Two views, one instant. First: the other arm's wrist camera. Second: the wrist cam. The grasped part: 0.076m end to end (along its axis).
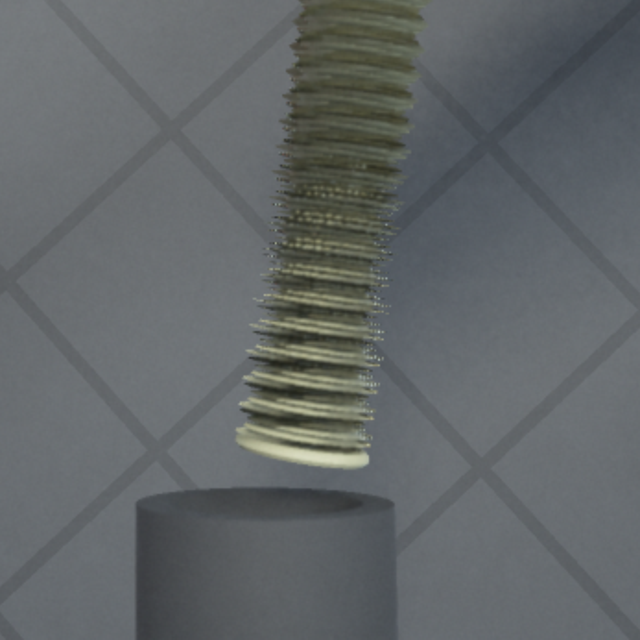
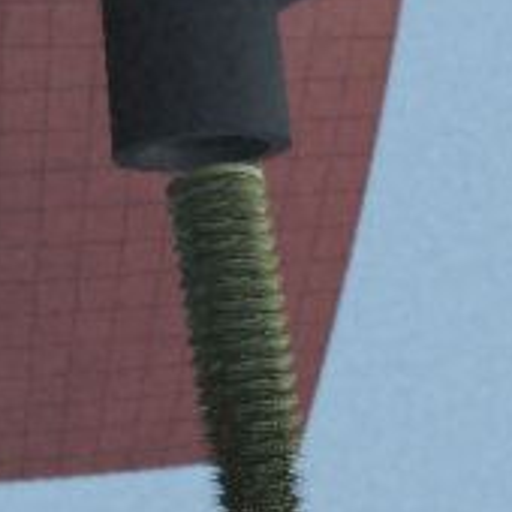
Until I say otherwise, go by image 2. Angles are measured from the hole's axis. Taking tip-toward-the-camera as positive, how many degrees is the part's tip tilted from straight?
-8 degrees

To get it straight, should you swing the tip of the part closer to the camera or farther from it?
closer

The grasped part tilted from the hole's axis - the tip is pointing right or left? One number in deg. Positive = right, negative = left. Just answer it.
-5

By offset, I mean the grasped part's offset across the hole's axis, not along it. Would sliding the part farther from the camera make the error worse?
No
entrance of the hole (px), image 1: (264, 502)
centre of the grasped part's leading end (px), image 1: (301, 455)
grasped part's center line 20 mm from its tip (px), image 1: (332, 223)
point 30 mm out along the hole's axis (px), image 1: (260, 153)
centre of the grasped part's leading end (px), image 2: (214, 179)
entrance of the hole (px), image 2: (202, 153)
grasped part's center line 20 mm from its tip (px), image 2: (239, 347)
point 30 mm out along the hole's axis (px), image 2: (218, 404)
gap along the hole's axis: 3.9 mm
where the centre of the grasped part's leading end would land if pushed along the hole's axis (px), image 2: (211, 146)
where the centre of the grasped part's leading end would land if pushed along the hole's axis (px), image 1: (301, 502)
